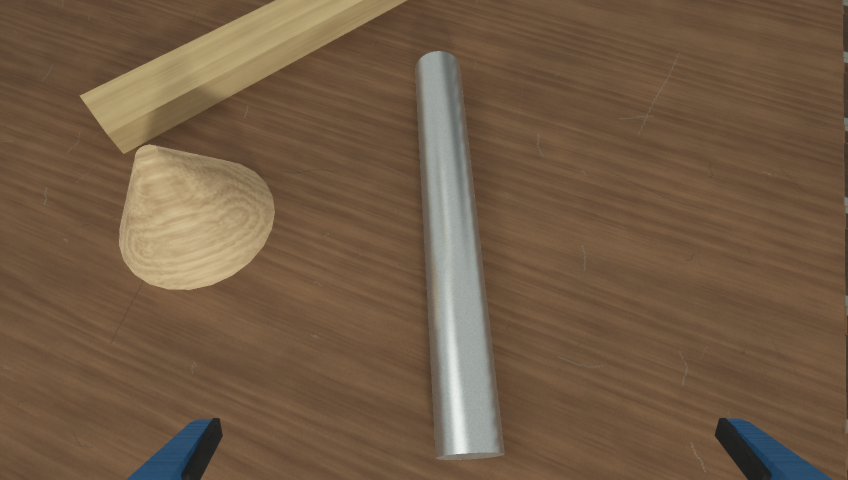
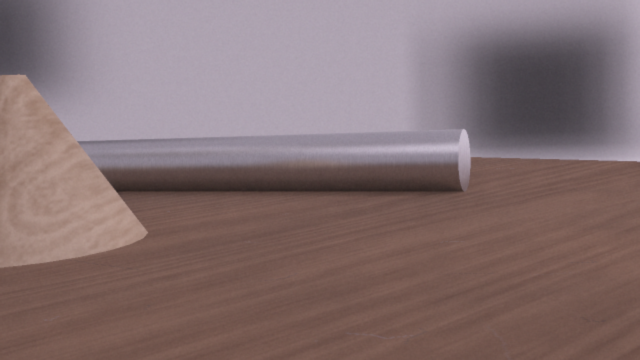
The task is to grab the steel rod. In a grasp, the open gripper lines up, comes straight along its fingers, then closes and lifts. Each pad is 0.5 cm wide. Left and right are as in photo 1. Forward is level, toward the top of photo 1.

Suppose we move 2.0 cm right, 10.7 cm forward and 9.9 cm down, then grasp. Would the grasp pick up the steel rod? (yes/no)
yes

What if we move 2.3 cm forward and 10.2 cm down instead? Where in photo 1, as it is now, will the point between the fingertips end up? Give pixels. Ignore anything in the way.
[445, 403]

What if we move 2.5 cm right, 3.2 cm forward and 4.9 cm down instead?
[528, 343]

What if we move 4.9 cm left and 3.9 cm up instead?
[137, 383]

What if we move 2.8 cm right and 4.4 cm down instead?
[555, 449]
